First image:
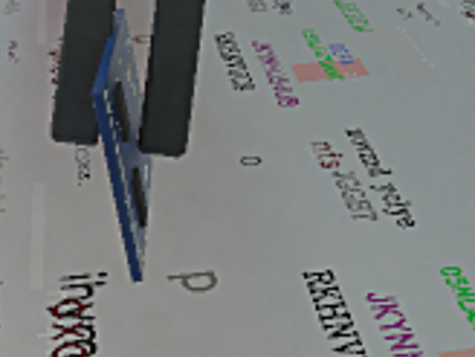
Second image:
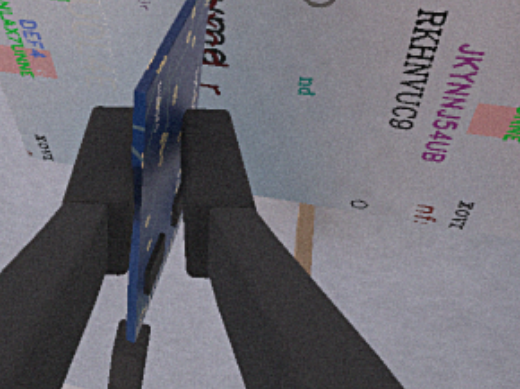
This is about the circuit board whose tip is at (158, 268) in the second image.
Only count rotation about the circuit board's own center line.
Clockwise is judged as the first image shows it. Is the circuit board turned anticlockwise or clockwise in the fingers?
anticlockwise
